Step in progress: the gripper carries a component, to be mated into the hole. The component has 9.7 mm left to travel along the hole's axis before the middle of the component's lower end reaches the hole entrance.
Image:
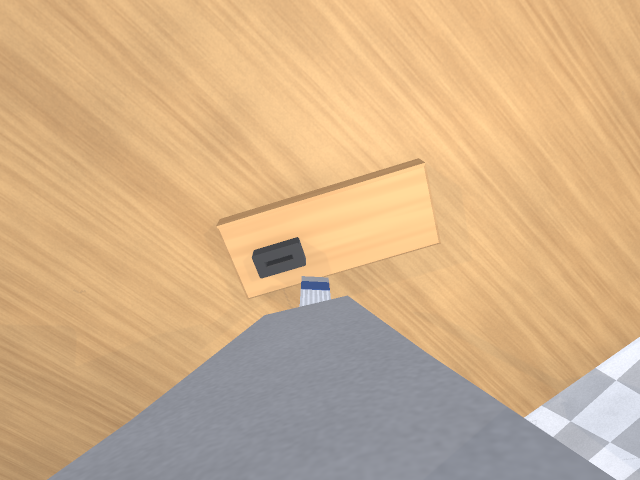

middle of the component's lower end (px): (315,277)
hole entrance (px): (279,261)
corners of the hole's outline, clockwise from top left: (265,262), (291,255), (293,259), (266,266)
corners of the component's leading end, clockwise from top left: (301,276), (328,277), (328,279), (301,278)
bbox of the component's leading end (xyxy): [301, 276, 328, 279]
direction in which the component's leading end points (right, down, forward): [-0.02, -0.26, 0.96]
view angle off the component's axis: 21°
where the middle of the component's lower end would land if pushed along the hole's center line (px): (313,263)
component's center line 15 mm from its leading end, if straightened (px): (317,304)
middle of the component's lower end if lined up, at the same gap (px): (277,274)
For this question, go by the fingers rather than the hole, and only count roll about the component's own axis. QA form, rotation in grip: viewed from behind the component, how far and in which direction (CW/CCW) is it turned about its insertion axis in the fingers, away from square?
18° CW
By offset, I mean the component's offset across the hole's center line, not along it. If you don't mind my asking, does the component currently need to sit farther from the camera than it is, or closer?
closer
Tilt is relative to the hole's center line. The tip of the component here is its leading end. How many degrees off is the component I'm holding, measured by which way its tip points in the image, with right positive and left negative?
2°
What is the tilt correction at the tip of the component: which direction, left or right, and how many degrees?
Left, 2°
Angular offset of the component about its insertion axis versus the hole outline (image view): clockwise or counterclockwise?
clockwise
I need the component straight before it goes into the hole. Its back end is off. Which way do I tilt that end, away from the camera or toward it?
Away from the camera.
